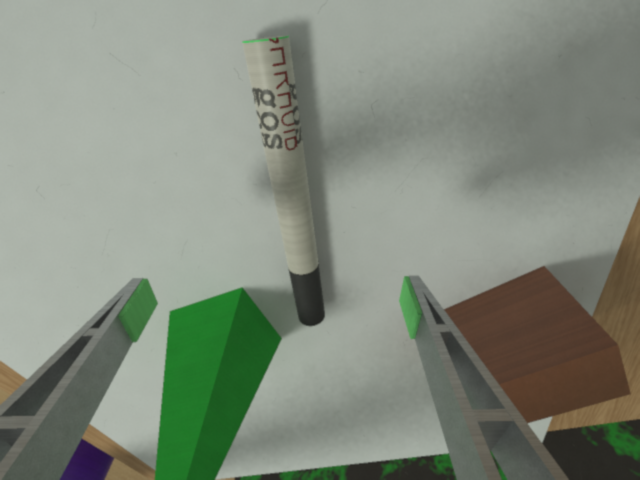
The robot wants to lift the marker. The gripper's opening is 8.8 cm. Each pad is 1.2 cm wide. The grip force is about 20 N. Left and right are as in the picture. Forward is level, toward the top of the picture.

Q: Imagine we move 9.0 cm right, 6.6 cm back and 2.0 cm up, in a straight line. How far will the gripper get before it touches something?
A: All the way

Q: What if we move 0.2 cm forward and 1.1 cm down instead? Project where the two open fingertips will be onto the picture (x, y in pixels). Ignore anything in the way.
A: (164, 267) and (395, 265)

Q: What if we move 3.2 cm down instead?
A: (184, 239) and (384, 237)

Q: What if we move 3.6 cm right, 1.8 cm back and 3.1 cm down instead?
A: (271, 270) and (456, 268)
